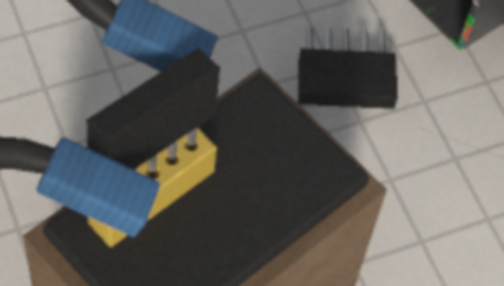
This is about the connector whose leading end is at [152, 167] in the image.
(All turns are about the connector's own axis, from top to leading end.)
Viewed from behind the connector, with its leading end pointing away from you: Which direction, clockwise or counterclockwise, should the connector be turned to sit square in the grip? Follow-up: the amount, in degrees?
31° counterclockwise
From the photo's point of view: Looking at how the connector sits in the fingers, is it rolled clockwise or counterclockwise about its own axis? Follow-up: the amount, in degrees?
31° clockwise
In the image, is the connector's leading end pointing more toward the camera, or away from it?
away
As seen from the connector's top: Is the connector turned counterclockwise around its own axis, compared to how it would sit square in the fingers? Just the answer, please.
no
